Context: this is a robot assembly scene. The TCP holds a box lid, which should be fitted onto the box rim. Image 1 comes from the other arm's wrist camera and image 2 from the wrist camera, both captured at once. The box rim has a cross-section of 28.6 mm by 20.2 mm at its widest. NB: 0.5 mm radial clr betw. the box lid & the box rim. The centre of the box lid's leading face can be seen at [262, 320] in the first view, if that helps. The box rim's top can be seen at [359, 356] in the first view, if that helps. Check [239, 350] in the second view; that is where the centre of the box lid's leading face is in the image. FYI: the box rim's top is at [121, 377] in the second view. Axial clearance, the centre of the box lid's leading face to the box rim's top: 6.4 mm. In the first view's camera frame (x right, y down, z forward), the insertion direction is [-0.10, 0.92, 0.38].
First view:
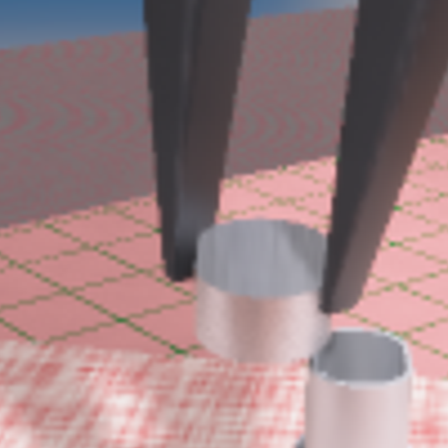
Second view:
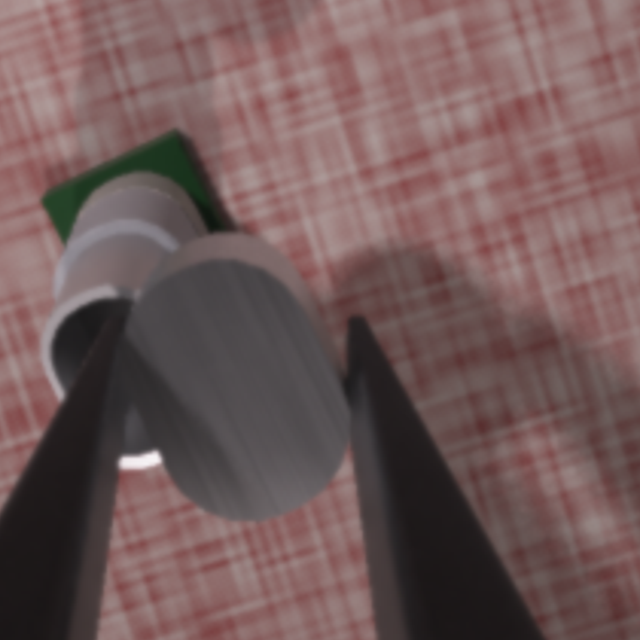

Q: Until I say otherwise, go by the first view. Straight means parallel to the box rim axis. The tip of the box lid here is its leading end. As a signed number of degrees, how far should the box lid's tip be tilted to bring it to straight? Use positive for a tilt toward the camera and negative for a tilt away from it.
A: +6.0°
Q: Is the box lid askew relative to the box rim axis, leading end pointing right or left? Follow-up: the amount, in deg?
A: 0.4° left
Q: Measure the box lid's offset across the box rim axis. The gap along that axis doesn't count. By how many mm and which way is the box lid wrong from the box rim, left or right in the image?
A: 19.1 mm left
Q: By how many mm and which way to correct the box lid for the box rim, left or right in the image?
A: 19.1 mm right
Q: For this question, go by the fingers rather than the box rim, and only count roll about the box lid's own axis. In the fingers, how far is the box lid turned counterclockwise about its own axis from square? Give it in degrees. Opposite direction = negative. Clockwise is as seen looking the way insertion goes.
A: 26.9
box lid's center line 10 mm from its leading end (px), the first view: [264, 273]
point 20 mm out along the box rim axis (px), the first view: [365, 259]
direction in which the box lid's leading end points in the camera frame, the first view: [-0.11, 0.87, 0.47]
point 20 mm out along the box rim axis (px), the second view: [105, 452]
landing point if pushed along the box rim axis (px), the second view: [239, 330]
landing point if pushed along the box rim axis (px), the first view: [261, 350]
